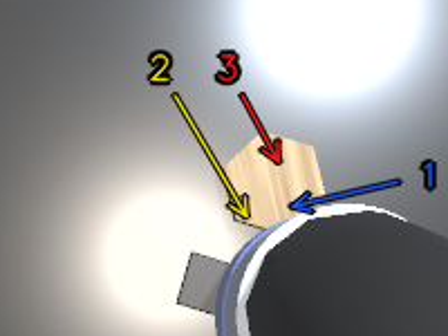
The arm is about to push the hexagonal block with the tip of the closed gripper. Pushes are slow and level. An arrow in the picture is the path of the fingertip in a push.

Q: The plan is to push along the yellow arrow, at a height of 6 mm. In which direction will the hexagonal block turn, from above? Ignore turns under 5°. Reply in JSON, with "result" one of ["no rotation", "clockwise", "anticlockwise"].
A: {"result": "anticlockwise"}
